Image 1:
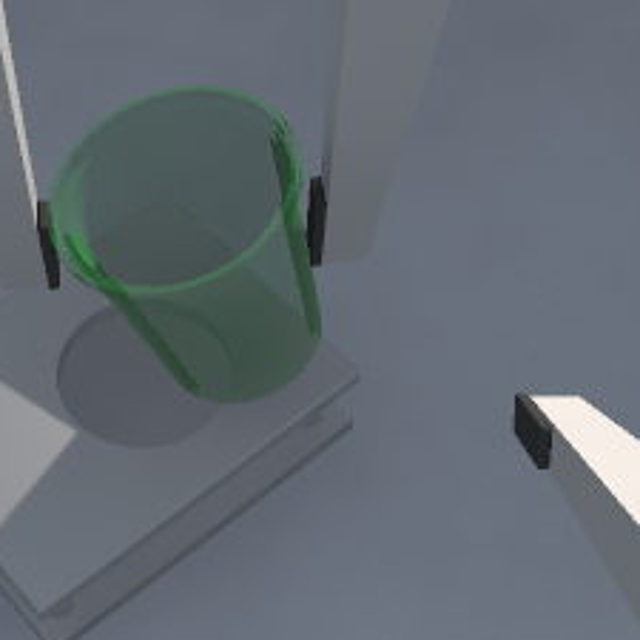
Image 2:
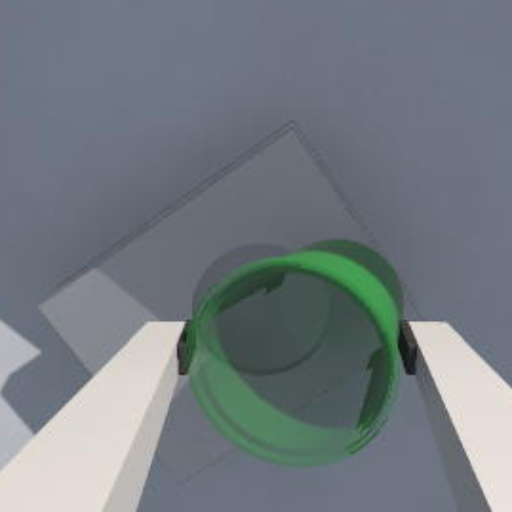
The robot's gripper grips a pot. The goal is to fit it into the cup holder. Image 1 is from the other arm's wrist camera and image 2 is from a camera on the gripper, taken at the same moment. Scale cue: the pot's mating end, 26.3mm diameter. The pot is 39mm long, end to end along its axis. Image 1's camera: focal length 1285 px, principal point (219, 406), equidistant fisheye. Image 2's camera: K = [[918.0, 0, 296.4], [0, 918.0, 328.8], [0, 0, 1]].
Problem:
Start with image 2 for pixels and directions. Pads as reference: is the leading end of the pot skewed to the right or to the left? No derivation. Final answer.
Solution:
right
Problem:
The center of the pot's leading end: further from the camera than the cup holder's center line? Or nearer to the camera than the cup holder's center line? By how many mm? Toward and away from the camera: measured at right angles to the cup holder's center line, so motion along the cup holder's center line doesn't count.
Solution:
3 mm nearer
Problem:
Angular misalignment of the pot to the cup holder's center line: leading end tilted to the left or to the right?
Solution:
right
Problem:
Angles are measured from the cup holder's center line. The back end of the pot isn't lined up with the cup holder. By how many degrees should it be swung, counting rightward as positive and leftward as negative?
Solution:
+15°
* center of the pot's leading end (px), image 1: (241, 331)
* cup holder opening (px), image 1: (144, 370)
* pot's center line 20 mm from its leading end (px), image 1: (207, 260)
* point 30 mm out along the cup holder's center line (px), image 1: (132, 256)
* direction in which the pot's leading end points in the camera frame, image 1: [0.26, 0.47, 0.84]
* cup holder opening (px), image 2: (261, 311)
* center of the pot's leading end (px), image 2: (339, 302)
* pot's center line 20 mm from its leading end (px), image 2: (315, 332)
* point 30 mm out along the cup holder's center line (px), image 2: (255, 360)
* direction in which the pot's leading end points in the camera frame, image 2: [0.26, -0.30, 0.92]
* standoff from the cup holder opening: 4 mm
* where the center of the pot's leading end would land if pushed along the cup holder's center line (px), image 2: (338, 296)
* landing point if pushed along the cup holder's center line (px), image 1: (241, 345)
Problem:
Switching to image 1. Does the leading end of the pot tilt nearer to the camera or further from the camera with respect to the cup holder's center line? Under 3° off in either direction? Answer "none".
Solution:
none
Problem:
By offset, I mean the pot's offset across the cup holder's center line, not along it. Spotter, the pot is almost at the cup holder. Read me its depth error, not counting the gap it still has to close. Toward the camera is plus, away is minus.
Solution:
-4 mm
